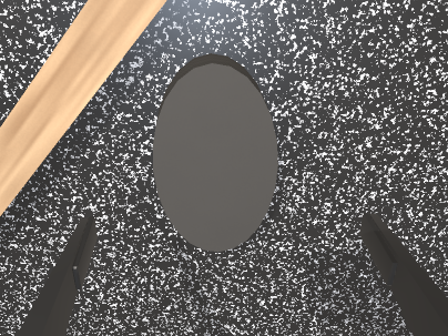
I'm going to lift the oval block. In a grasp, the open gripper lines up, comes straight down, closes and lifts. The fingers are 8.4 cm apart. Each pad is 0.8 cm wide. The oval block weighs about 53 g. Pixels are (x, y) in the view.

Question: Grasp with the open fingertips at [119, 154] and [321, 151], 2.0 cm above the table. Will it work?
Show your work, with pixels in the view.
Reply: Way in: clear.
Between the pads: nothing. They close 0.5 cm short of it.
Answer: No.
